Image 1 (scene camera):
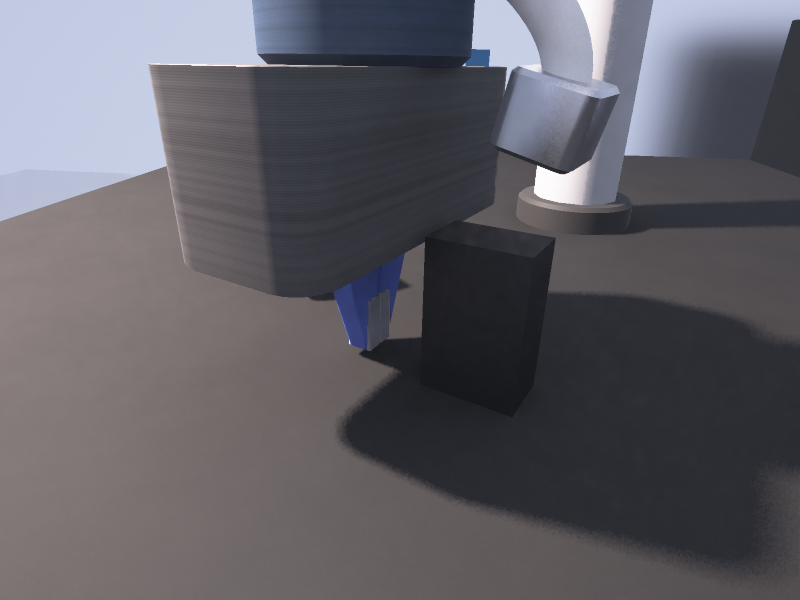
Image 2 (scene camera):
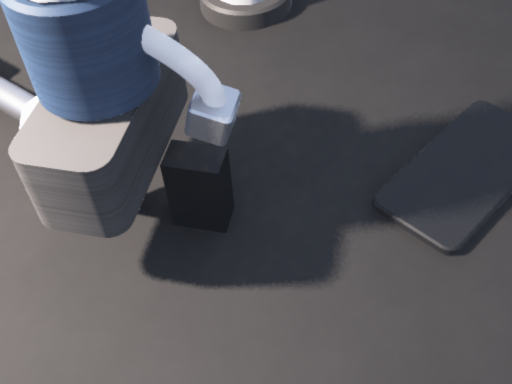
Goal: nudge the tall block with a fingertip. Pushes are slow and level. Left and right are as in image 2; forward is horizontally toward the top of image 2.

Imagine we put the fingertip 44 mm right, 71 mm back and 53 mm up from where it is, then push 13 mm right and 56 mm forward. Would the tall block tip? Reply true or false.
true
